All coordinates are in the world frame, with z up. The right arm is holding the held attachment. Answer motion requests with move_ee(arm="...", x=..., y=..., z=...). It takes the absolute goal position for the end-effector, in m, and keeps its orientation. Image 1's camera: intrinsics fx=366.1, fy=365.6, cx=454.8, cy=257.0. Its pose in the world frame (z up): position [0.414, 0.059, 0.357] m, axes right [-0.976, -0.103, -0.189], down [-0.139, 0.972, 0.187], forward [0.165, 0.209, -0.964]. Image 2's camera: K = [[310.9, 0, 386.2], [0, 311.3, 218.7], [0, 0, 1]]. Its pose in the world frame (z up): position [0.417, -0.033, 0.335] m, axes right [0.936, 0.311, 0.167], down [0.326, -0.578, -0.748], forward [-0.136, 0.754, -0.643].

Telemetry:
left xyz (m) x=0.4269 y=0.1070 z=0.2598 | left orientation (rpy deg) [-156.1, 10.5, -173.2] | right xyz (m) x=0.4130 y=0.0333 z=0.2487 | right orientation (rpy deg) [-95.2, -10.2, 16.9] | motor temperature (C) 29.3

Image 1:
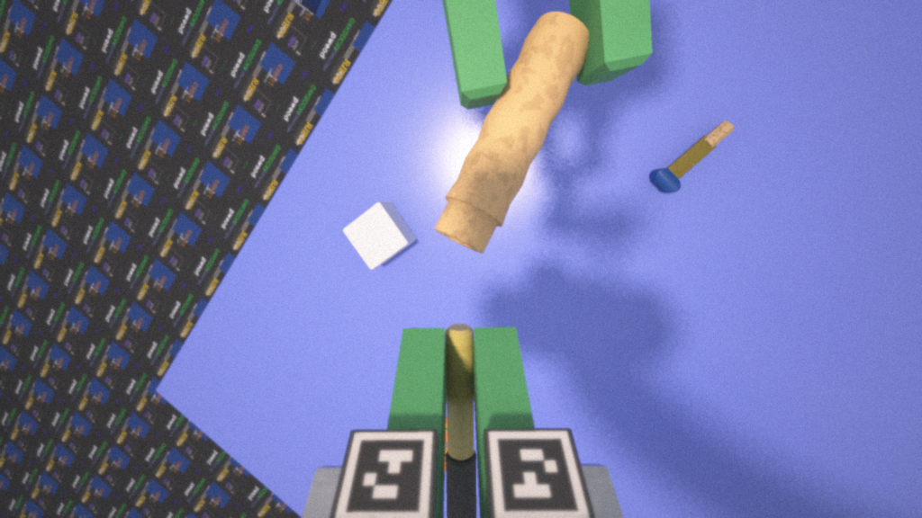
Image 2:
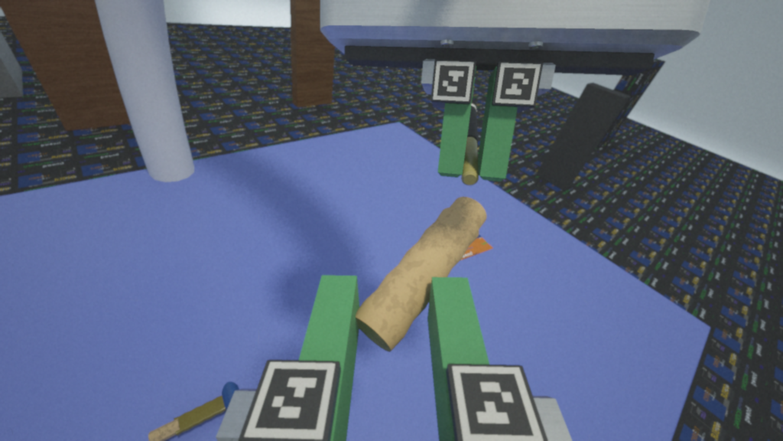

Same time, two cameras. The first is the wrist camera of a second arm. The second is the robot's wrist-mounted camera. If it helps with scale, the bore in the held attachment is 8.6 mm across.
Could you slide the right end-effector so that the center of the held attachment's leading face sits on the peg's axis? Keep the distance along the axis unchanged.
move_ee(arm="right", x=0.4130, y=0.0333, z=0.2485)
